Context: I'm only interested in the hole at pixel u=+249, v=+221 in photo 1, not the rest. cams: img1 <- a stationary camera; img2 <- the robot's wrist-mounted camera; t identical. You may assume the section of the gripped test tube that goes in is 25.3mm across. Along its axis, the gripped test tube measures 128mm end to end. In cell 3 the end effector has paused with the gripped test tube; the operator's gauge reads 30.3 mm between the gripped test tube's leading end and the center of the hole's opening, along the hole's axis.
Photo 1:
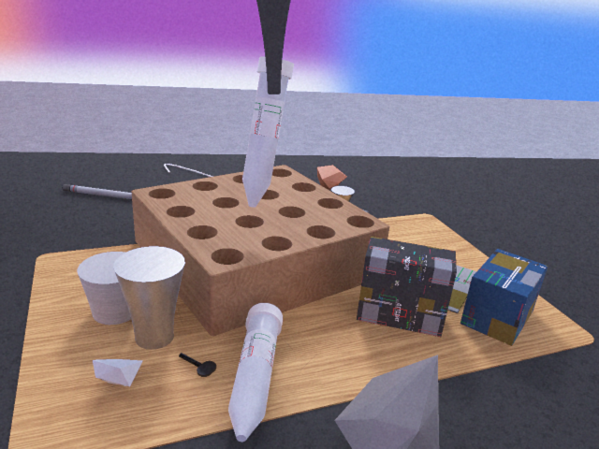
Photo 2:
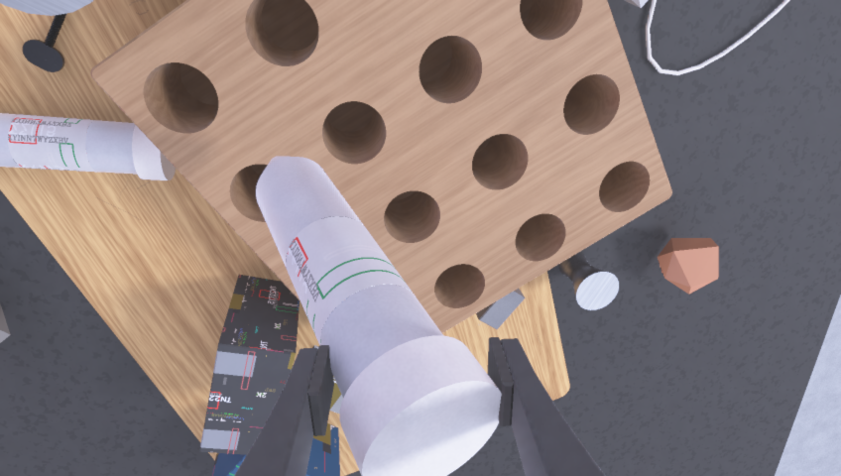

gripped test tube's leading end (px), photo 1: (252, 206)
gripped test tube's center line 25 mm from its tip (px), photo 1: (256, 179)
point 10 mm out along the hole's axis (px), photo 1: (249, 212)
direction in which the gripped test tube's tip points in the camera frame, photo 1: [-0.18, 0.97, 0.15]
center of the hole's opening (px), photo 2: (354, 133)
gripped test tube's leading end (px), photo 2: (277, 163)
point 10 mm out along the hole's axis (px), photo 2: (355, 139)
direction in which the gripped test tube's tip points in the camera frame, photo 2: [-0.45, -0.52, 0.73]
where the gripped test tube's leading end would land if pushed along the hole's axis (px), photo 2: (283, 141)
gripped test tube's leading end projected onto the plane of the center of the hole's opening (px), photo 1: (251, 236)
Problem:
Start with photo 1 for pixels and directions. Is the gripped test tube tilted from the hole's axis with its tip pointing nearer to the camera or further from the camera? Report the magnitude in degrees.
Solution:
17 degrees nearer
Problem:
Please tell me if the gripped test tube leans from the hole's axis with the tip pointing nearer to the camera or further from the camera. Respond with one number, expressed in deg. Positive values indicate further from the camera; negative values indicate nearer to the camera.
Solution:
-17
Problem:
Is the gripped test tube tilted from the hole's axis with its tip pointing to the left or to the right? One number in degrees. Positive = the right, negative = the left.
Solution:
-8
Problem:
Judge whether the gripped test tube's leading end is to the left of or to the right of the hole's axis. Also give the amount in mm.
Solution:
2.1 mm right
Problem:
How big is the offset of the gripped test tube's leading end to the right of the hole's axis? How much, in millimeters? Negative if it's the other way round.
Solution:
2.1
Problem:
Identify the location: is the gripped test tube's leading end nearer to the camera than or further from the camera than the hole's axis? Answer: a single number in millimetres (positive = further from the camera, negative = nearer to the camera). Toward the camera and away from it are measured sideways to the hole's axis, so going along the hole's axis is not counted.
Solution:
-30.9
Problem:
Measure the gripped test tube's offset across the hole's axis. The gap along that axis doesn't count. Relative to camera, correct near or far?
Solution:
Far
